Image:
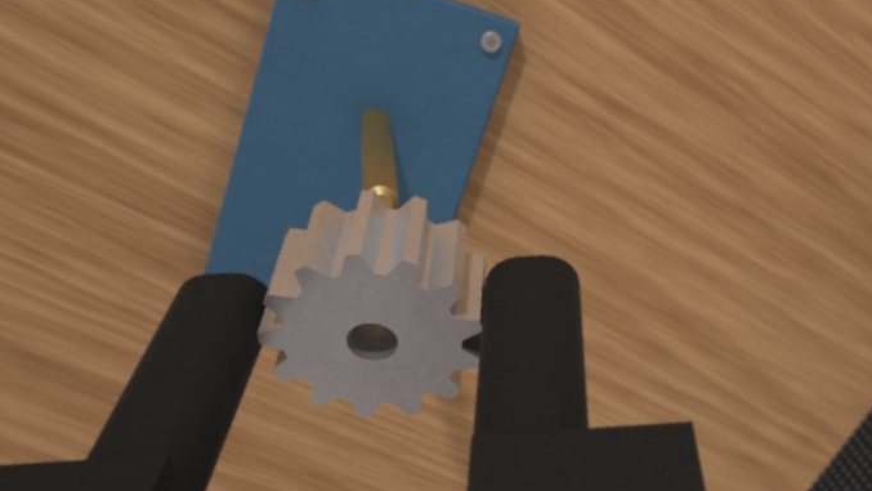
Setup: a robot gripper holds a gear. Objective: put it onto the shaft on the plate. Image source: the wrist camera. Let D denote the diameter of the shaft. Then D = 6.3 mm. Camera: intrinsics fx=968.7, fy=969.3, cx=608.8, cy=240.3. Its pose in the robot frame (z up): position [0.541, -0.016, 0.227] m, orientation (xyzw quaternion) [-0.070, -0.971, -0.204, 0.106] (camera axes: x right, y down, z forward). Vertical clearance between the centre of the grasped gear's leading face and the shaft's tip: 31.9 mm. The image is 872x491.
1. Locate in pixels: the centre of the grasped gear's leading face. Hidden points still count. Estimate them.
[385, 274]
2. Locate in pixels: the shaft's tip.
[381, 205]
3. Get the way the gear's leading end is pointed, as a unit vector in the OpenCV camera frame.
[-0.06, -0.61, 0.79]
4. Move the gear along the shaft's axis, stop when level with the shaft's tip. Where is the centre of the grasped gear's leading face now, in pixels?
[380, 199]
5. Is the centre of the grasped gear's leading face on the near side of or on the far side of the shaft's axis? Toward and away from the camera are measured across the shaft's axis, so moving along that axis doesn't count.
Near side
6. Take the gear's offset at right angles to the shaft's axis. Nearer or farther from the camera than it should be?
nearer
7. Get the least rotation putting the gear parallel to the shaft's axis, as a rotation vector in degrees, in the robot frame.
[13, -11, 0]
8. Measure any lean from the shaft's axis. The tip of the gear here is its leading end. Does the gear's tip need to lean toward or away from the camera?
It needs to lean away from the camera.
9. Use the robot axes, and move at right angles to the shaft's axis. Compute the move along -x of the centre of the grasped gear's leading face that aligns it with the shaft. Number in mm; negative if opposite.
0.0
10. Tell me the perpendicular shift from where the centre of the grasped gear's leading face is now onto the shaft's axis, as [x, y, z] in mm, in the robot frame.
[0.0, 1.0, 0.0]
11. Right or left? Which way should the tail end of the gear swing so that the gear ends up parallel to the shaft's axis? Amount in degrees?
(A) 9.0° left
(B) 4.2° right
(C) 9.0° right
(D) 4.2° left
C
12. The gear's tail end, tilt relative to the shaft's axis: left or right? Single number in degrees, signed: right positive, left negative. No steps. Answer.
-9.0
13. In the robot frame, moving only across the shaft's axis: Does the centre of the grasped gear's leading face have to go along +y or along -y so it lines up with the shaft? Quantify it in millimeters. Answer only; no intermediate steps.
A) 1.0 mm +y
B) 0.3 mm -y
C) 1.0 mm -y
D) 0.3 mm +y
A
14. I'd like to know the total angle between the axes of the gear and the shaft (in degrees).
17.2°
